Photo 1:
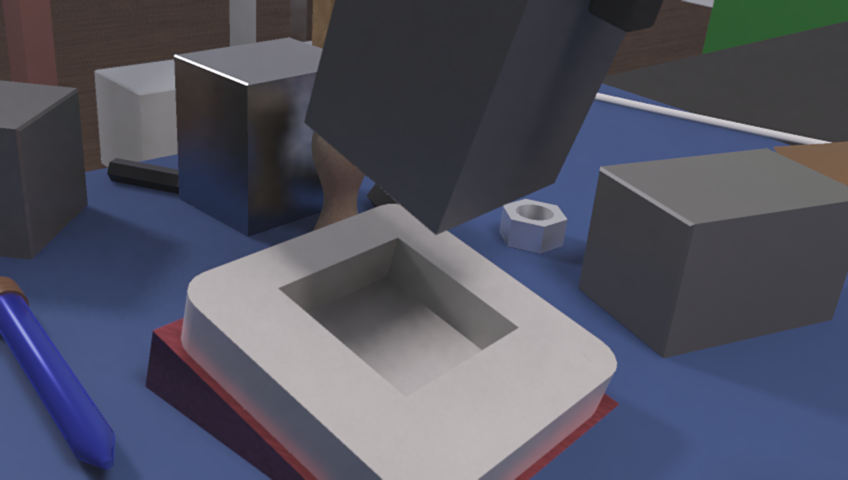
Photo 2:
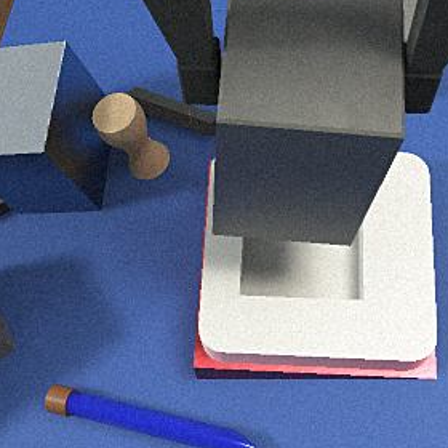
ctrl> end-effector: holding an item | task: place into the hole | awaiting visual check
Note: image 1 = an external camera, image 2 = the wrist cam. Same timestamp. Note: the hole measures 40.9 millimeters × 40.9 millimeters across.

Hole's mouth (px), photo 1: (401, 308)
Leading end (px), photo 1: (431, 156)
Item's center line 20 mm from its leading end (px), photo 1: (460, 78)
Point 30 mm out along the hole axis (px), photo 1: (433, 202)
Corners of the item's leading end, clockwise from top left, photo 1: (308, 126), (429, 93), (548, 184), (434, 234)
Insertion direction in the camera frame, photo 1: [-0.25, 0.80, 0.55]
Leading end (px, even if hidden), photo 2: (284, 178)
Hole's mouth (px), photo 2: (302, 240)
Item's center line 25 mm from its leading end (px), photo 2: (293, 139)
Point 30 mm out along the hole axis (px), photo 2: (306, 202)
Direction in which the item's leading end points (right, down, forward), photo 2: [-0.03, 0.37, 0.93]
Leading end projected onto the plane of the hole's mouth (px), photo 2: (282, 227)
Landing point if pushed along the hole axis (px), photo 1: (393, 285)

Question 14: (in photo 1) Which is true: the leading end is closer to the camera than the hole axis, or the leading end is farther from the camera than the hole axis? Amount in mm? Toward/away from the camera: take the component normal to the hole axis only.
8 mm farther

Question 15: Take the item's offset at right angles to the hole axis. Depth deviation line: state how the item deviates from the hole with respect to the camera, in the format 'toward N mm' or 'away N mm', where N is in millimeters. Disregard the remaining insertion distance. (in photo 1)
away 8 mm

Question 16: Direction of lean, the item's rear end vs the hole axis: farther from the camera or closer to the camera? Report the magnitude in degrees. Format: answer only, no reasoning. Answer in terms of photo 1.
3.7° closer

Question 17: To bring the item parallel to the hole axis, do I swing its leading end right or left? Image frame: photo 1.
Right

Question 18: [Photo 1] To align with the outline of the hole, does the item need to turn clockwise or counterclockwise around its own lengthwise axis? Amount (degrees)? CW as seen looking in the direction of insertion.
1.0° counterclockwise
